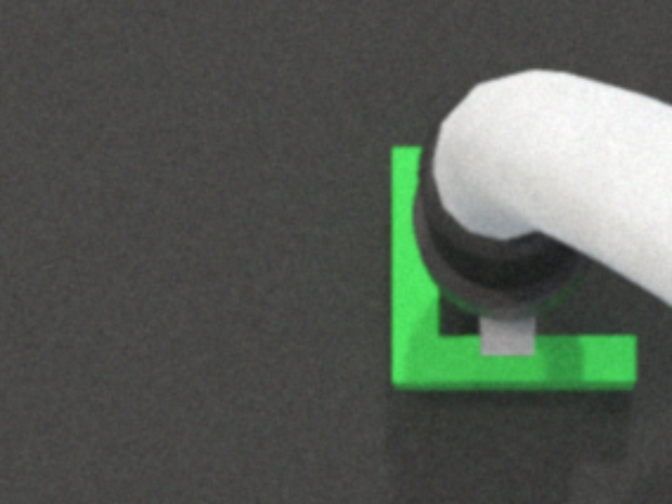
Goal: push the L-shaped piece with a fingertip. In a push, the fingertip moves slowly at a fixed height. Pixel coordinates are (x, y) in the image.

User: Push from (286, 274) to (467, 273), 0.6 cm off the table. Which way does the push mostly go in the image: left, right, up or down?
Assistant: right

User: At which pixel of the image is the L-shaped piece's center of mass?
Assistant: (471, 313)

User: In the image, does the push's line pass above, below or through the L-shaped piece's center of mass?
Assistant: Above it

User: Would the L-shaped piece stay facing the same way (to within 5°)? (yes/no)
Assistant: no
